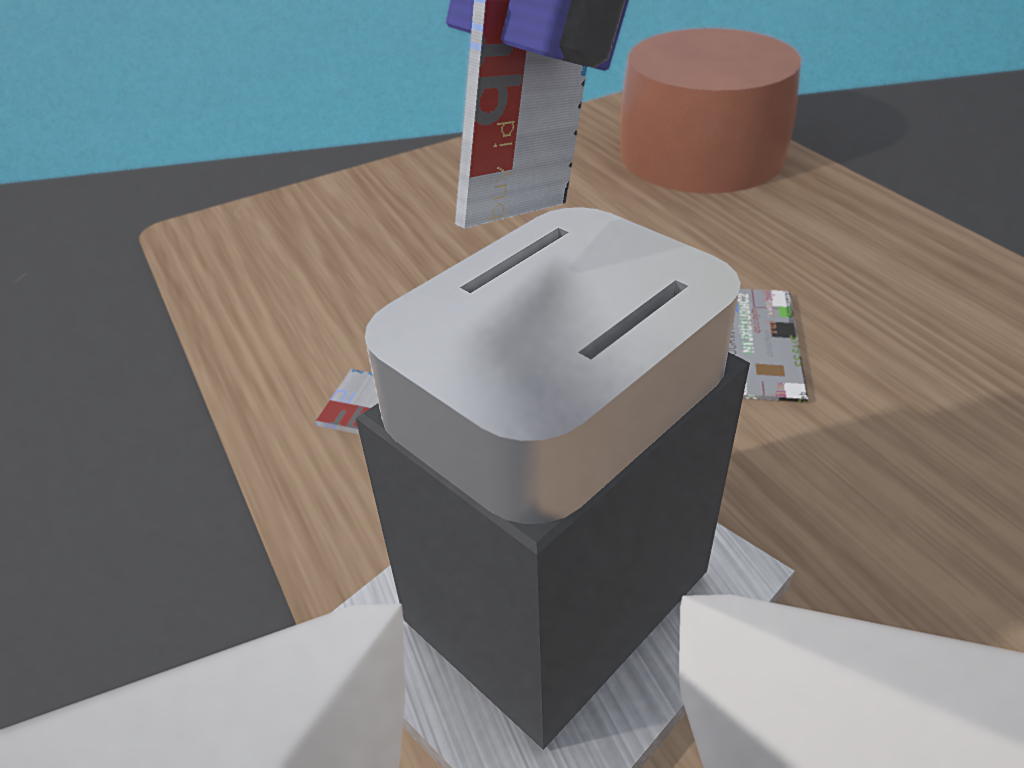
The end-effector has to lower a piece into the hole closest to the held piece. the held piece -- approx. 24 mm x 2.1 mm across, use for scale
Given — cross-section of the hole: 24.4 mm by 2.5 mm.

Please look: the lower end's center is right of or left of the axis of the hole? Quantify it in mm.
left, 0.2 mm
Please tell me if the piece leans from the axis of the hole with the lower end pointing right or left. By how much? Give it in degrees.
left, 9°
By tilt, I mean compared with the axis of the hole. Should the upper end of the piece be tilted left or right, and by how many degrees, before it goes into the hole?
Left, 9 degrees
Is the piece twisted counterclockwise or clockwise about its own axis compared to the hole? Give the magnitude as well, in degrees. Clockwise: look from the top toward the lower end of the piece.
0°
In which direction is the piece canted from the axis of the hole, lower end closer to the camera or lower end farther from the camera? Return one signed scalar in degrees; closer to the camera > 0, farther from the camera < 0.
10
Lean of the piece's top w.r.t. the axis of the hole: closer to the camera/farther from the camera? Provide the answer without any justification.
farther
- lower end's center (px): (513, 213)
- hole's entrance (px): (516, 258)
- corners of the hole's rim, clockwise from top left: (459, 287), (558, 227), (569, 232), (470, 293)
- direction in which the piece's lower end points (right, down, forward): [-0.11, 0.85, 0.52]
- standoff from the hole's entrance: 9.3 mm
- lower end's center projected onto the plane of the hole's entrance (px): (515, 261)
